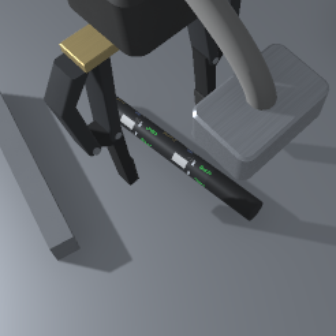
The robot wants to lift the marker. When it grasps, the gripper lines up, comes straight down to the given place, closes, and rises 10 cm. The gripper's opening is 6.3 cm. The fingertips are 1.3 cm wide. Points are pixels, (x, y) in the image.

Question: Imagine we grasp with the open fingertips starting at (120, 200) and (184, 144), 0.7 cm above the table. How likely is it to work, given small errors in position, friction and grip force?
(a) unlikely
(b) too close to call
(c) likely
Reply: b
